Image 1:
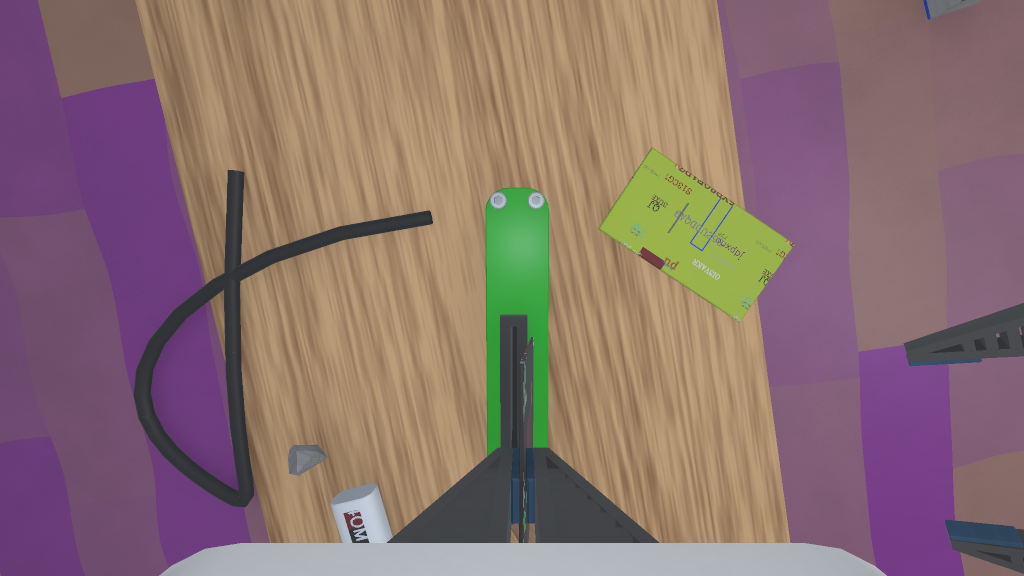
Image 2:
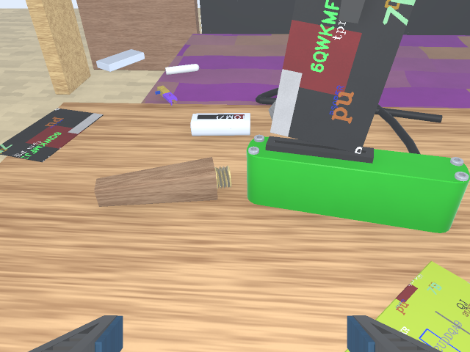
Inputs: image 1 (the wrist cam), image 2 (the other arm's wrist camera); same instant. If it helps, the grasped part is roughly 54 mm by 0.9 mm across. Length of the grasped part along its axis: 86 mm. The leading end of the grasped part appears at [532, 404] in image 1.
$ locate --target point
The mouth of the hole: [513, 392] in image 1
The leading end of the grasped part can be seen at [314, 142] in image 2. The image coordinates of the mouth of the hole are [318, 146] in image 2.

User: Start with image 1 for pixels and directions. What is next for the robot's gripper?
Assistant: Tilt the grasped part's rear end 3° right and 8° away from the camera, pivoting on its leading end. Move the grasped part 7.5 mm left and 2.5 mm toward the camera. Then slide it straight in.
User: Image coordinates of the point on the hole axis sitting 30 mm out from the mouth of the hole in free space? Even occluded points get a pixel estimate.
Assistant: [512, 421]
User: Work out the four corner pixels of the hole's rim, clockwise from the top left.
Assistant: [510, 326], [517, 326], [517, 457], [510, 457]
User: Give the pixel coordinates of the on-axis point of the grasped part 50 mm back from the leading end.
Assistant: [527, 441]
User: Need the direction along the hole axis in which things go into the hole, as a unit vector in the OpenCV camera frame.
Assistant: [0.00, -0.09, 1.00]
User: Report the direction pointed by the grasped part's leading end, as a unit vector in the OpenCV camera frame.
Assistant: [0.05, 0.05, 1.00]
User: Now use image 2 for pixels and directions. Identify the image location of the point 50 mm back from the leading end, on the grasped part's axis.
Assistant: [336, 60]
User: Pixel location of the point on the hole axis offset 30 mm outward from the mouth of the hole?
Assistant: [324, 101]
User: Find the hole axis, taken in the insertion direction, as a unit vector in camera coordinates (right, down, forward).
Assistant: [0.03, 0.81, 0.58]
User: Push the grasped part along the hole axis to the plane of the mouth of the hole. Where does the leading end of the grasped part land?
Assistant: [313, 152]
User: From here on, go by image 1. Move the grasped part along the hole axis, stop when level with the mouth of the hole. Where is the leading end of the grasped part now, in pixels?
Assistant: [531, 398]
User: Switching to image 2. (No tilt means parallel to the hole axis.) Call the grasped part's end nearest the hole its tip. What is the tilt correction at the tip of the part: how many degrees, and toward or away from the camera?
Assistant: 2° away from the camera
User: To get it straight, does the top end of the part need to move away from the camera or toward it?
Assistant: Toward
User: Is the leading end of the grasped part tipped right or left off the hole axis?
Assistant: Left
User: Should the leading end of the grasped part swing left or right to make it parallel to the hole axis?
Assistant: Right
